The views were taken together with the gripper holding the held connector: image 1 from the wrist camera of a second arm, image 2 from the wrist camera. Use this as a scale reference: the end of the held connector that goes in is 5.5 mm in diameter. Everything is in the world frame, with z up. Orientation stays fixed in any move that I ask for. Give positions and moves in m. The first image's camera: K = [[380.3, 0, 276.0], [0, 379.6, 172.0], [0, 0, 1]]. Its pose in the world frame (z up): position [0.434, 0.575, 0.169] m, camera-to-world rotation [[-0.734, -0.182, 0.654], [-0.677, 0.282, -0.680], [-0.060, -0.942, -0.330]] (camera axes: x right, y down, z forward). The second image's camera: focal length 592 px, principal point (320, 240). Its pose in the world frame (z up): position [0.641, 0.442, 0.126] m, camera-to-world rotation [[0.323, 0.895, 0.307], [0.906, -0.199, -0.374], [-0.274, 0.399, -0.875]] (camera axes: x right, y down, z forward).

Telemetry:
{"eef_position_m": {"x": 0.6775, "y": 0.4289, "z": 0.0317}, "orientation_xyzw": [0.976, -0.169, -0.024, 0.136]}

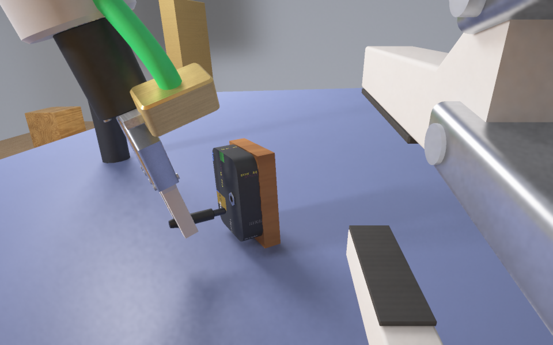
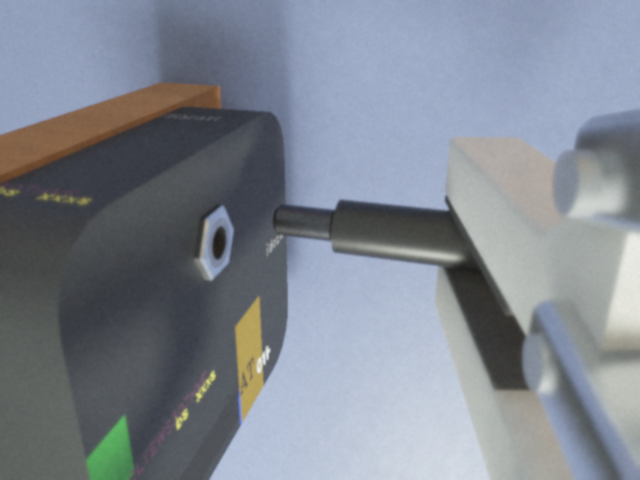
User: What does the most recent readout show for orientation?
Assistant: [0.976, -0.169, -0.024, 0.136]
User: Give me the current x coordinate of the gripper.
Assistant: 0.6775
